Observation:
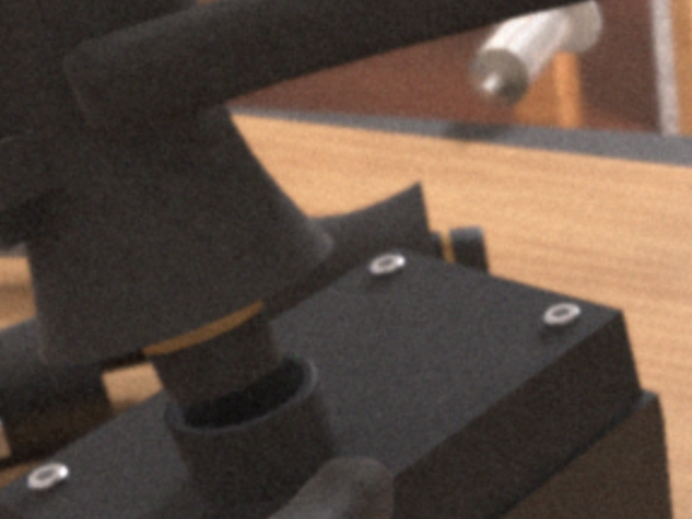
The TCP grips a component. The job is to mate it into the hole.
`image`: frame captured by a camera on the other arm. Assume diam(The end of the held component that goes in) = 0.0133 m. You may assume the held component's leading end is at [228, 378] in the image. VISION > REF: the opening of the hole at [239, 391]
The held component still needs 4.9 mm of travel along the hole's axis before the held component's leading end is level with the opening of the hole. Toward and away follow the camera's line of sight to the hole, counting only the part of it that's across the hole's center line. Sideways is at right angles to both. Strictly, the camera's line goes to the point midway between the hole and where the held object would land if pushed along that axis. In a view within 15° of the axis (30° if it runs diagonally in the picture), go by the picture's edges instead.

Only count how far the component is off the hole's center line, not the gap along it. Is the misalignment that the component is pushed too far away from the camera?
No
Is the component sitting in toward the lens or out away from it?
in
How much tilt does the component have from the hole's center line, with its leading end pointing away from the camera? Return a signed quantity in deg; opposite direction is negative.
-13
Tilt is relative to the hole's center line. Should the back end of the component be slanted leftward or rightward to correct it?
It should be slanted rightward.
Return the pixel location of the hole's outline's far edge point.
[228, 364]
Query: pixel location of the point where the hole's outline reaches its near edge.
[252, 420]
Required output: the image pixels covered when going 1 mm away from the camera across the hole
4.1
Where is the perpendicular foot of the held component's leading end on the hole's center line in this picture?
[224, 355]
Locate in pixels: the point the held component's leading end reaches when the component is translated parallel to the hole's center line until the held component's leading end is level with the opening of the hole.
[243, 414]
